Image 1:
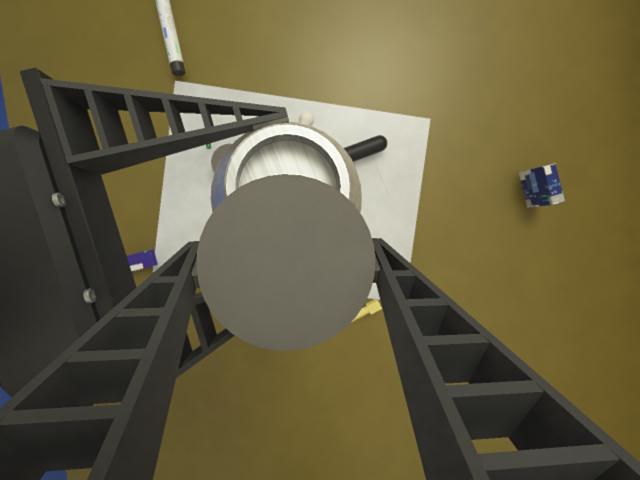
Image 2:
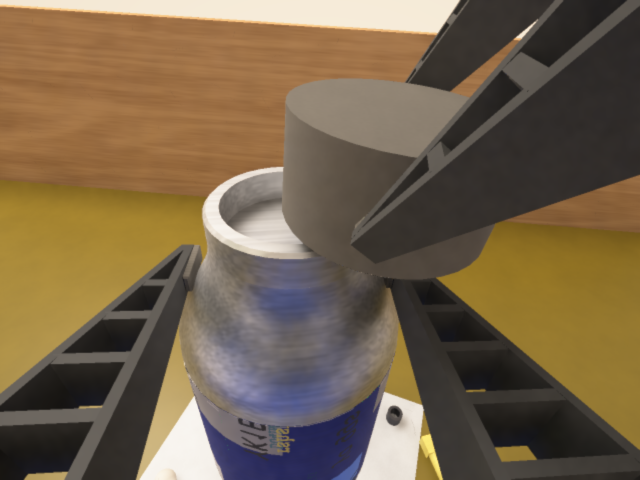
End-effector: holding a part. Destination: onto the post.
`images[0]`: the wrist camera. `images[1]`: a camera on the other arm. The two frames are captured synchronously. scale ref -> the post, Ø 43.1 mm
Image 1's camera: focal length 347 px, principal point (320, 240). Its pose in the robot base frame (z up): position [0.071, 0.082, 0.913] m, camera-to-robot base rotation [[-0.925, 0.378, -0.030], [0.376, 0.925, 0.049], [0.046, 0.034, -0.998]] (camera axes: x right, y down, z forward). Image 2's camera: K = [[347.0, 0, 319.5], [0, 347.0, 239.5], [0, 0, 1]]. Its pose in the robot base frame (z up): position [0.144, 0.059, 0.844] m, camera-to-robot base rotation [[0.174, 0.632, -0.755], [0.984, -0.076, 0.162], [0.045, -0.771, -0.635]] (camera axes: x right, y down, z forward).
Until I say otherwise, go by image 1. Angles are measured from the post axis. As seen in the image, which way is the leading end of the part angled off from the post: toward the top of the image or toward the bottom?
top
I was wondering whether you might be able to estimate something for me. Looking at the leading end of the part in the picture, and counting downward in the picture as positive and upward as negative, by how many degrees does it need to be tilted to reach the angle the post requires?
+3°
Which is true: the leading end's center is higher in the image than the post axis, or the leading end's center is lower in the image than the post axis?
Lower
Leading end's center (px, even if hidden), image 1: (287, 253)
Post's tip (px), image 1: (288, 186)
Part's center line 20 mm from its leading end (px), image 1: (287, 262)
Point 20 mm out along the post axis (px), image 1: (289, 177)
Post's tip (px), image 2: (291, 201)
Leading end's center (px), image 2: (381, 210)
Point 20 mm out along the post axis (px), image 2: (291, 121)
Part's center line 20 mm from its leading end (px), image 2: (401, 128)
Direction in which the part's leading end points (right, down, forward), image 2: [-0.10, 0.79, 0.60]
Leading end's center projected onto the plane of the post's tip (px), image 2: (380, 215)
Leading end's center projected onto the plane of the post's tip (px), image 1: (287, 253)
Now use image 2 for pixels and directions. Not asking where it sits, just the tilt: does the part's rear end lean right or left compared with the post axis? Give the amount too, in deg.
Right, 3°
